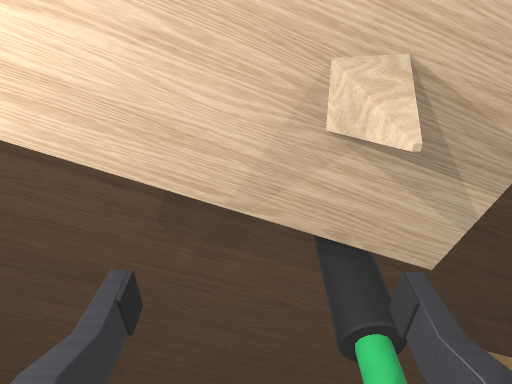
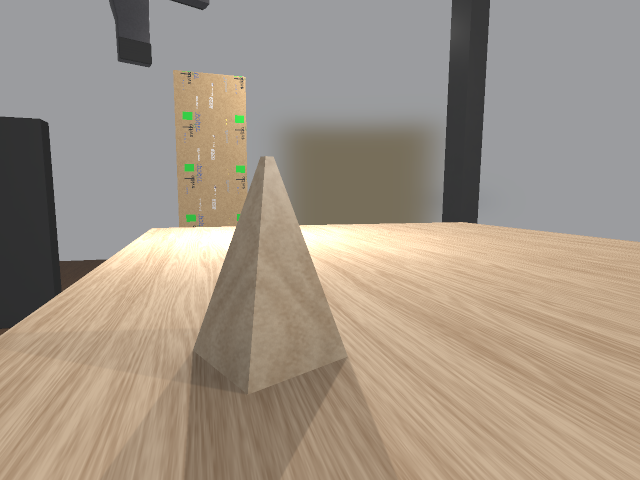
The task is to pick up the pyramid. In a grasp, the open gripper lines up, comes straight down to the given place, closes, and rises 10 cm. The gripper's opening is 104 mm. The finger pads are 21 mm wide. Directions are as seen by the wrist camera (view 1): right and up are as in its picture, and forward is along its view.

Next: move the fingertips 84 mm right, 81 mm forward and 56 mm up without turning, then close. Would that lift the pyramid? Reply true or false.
false

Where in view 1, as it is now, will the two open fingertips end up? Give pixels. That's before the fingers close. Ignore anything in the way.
(310, 166) and (469, 167)
